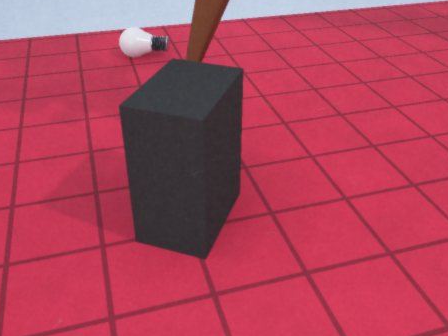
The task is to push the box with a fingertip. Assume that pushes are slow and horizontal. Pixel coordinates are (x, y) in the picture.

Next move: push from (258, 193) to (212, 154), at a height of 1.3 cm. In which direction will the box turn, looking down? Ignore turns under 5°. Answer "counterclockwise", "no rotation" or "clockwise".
counterclockwise
